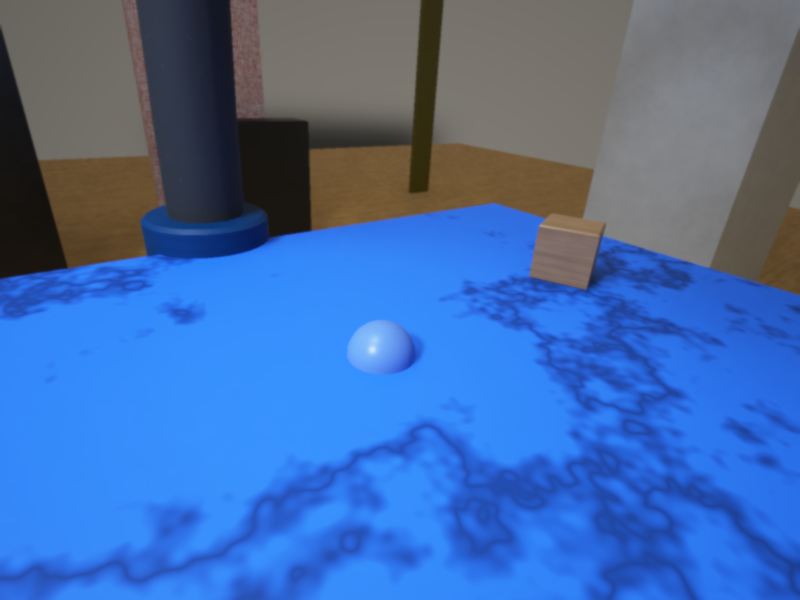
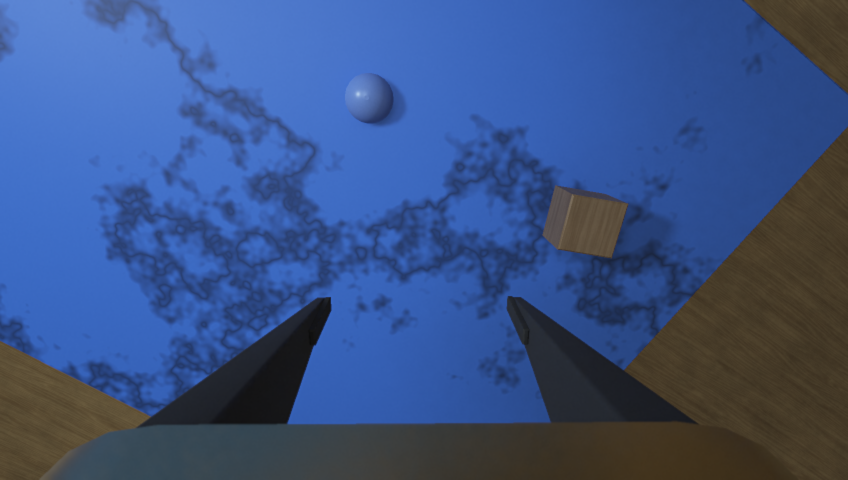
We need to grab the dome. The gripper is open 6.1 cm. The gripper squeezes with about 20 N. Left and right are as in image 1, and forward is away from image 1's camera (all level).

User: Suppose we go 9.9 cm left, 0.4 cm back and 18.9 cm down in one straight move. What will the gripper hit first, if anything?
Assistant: The table
